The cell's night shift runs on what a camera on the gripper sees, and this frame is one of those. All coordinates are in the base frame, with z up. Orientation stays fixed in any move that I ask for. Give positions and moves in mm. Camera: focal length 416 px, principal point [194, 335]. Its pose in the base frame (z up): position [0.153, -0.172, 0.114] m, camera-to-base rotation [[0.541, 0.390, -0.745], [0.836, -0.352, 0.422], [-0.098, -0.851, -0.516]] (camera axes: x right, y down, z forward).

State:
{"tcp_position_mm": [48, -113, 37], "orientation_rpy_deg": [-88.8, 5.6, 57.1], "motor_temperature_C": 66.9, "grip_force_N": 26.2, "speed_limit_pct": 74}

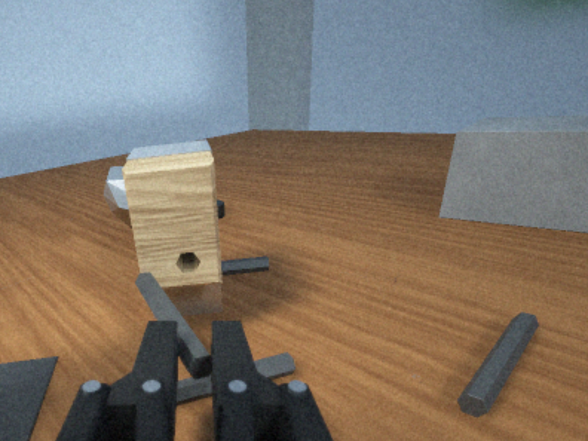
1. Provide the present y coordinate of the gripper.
-113
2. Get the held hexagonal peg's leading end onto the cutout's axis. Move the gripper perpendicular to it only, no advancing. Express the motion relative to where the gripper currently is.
[11, 18, 5]
